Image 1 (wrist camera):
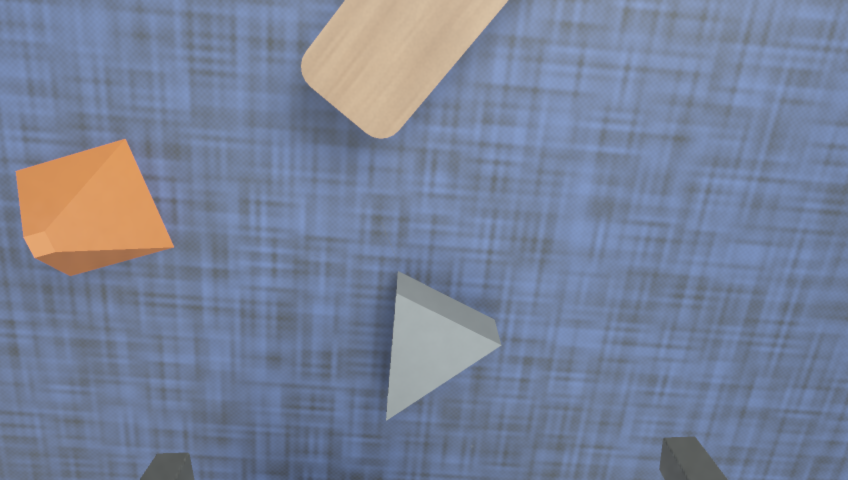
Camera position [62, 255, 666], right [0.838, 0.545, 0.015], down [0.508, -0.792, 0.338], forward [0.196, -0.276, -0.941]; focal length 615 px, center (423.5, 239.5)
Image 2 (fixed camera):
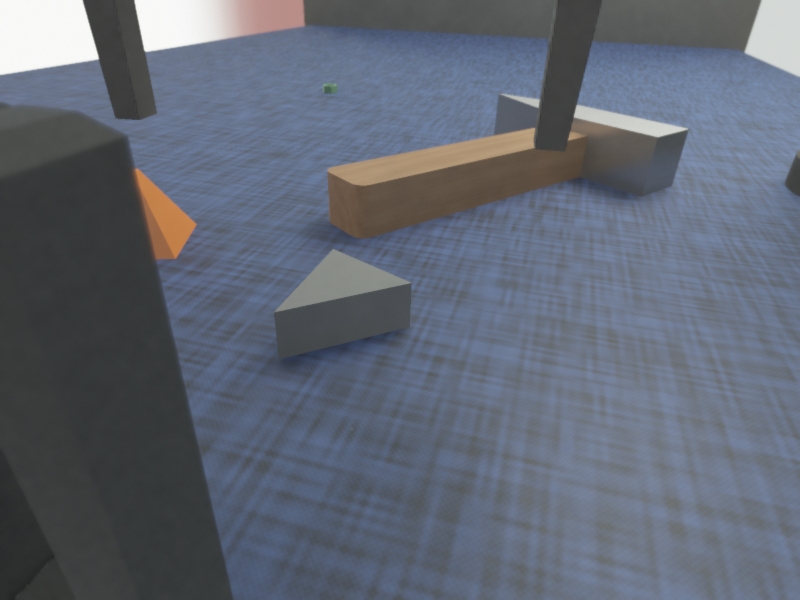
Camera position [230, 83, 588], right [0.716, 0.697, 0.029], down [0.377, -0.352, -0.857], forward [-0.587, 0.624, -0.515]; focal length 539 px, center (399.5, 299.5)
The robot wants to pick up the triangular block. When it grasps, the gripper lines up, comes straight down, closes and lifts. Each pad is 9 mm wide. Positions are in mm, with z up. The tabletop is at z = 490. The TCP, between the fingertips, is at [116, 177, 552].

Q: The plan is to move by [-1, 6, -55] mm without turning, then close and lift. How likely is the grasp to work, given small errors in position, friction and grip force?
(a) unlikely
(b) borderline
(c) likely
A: b

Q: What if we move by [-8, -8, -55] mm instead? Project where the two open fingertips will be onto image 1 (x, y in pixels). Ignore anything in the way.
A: [218, 353] and [558, 342]
